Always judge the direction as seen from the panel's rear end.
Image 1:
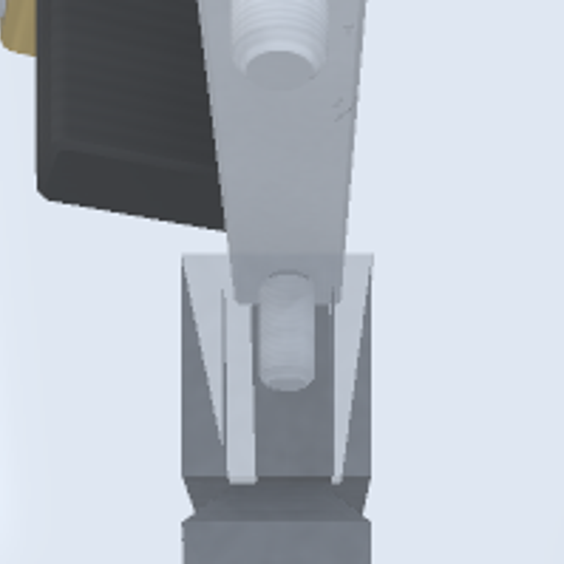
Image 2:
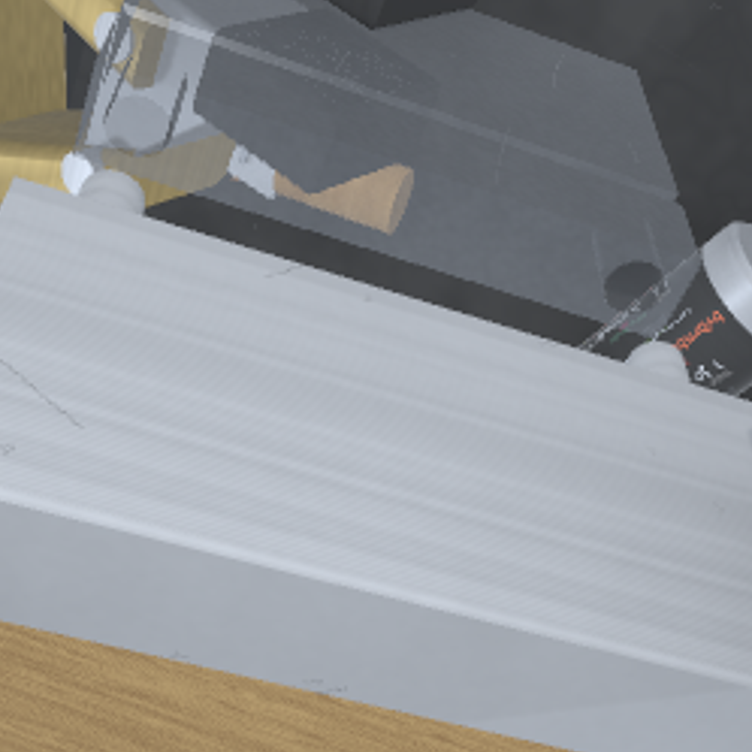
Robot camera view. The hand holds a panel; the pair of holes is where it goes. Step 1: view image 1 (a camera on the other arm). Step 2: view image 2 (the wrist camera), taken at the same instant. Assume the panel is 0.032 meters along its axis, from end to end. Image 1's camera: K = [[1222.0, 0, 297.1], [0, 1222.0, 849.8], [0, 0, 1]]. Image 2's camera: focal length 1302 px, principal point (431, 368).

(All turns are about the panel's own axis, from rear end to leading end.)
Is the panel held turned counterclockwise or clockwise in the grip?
Clockwise
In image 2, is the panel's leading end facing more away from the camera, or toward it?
Away
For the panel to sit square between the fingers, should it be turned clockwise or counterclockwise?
Counterclockwise
